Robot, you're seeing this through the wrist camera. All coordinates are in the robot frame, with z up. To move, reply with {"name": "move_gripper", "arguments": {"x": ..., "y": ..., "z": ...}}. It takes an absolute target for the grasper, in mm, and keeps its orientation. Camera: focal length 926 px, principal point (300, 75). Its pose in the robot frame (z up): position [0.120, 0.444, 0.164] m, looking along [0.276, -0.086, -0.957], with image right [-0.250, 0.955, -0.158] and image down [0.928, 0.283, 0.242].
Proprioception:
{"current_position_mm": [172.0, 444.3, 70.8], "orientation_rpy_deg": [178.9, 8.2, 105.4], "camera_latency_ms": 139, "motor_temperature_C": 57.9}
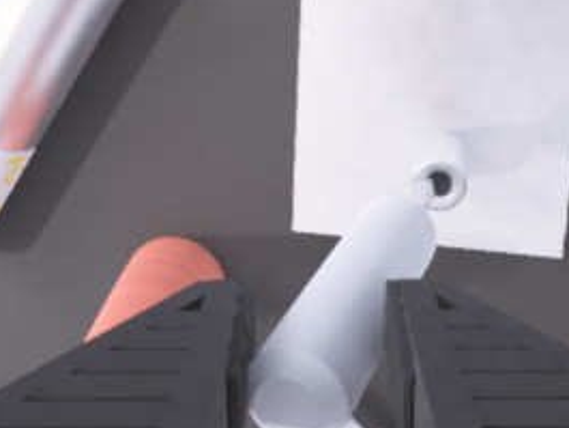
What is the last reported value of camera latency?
139 ms
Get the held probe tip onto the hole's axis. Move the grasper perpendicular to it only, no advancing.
{"name": "move_gripper", "arguments": {"x": 172.7, "y": 445.9, "z": 70.8}}
